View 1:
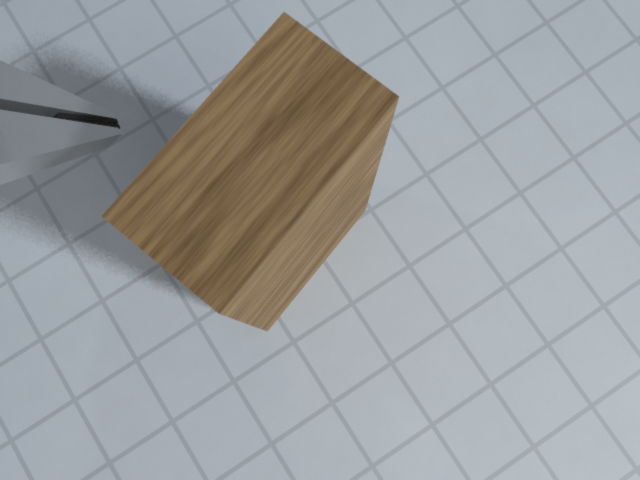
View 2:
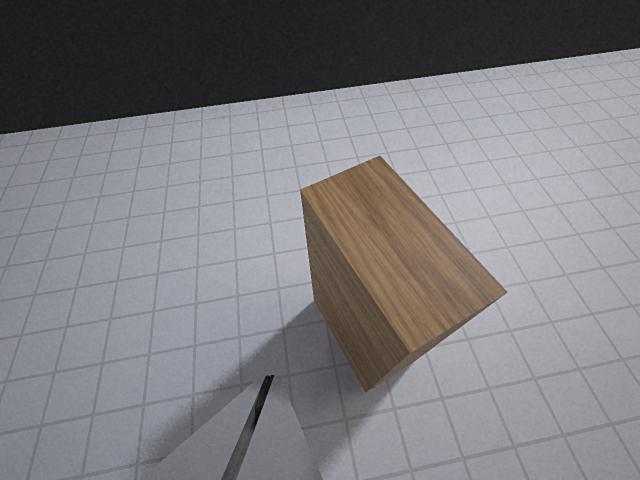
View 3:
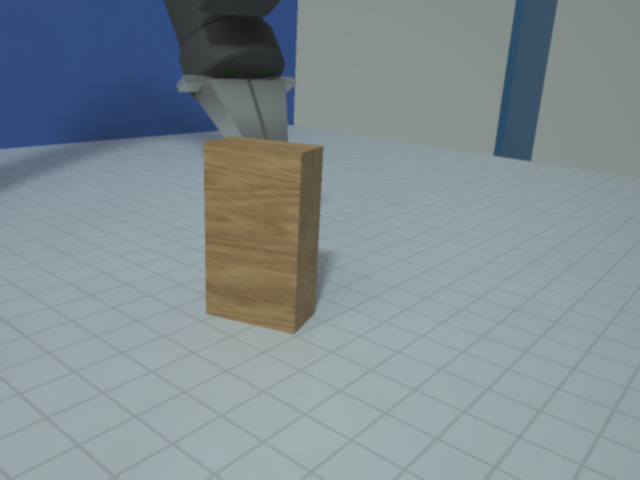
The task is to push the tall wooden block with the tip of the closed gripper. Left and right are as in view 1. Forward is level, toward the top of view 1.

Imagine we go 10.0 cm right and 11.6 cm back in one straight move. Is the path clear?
No
